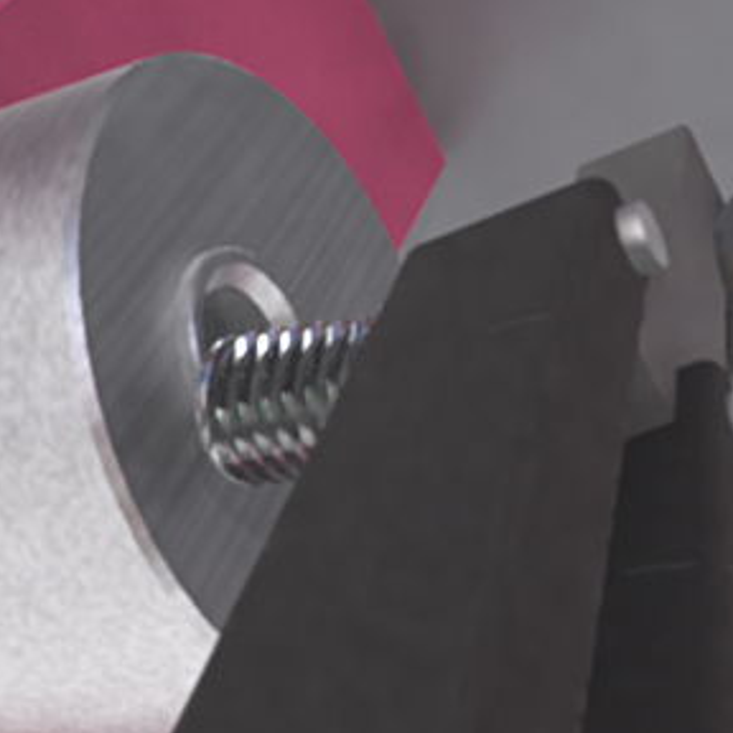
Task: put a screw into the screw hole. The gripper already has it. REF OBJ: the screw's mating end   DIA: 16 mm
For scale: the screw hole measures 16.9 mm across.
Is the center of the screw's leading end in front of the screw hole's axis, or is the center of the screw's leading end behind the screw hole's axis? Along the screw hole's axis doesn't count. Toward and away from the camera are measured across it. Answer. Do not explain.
In front
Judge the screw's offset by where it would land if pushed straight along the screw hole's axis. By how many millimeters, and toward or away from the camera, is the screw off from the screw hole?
13 mm toward the camera.
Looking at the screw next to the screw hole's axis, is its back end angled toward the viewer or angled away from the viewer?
Toward
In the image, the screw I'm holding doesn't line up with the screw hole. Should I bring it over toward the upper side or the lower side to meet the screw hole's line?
upper
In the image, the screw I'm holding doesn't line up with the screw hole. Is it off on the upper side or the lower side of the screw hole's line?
lower
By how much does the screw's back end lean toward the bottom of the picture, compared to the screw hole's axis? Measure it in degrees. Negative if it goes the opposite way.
+8
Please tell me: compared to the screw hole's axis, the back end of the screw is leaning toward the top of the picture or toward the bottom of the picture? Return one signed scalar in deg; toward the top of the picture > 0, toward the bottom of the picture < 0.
-8
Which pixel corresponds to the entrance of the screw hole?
x=260, y=355
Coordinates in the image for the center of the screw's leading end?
x=241, y=408
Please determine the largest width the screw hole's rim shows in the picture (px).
155 px
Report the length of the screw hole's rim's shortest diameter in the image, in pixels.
79 px
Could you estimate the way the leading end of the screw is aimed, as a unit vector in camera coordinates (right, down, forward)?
[-0.93, 0.10, 0.34]
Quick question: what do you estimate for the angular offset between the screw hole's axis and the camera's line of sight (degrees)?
60°
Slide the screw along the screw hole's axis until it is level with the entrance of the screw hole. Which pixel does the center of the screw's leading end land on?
x=211, y=417
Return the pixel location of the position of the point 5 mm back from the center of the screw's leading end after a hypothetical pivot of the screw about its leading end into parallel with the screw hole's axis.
x=284, y=396
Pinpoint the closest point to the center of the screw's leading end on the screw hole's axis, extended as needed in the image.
x=289, y=346
